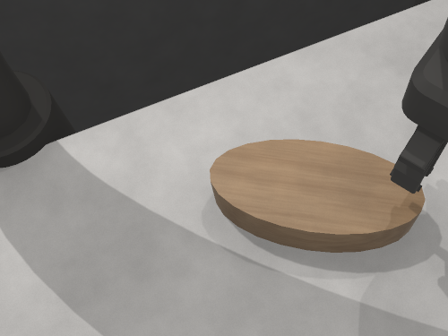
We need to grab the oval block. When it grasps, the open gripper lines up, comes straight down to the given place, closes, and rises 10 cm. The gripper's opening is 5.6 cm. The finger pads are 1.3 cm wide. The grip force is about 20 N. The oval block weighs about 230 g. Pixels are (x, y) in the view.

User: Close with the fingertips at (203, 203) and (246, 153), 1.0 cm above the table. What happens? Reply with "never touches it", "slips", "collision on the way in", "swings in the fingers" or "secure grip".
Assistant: slips
